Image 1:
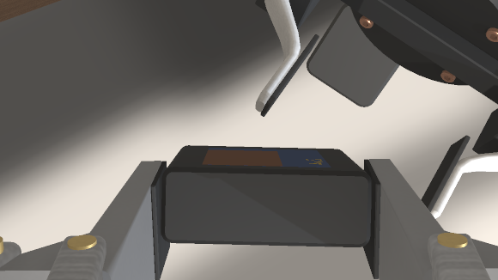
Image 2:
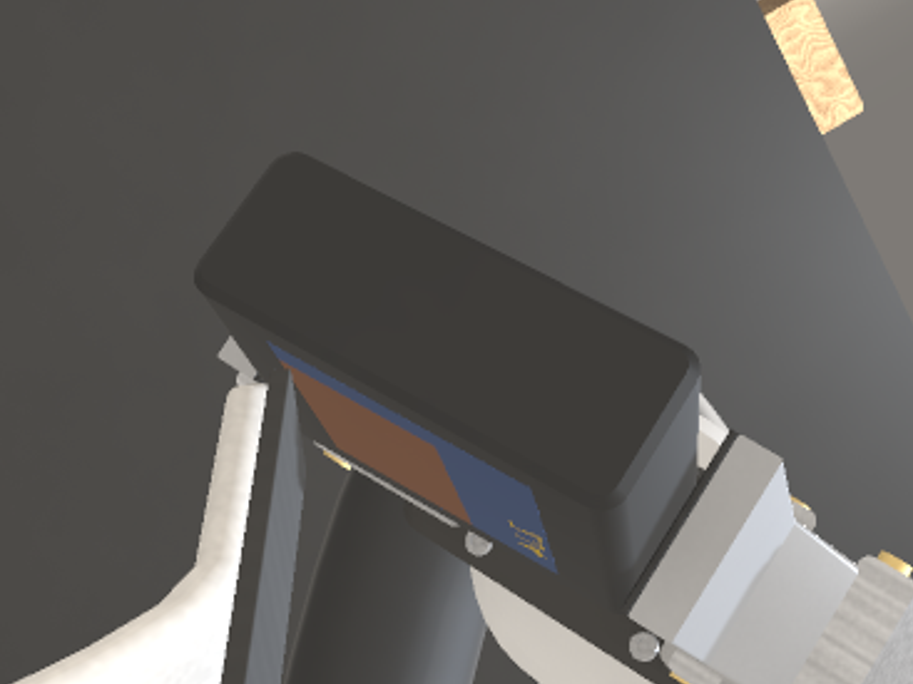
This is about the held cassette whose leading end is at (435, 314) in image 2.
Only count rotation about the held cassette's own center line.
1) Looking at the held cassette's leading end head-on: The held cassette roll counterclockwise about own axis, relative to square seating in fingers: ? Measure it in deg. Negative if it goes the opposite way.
2

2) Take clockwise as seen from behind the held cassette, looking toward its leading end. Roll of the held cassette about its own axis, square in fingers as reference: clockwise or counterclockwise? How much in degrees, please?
clockwise, 2°

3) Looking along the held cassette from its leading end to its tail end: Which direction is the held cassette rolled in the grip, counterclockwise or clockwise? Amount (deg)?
counterclockwise, 2°

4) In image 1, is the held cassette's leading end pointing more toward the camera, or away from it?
away

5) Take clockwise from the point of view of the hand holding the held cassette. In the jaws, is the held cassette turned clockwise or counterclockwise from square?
clockwise
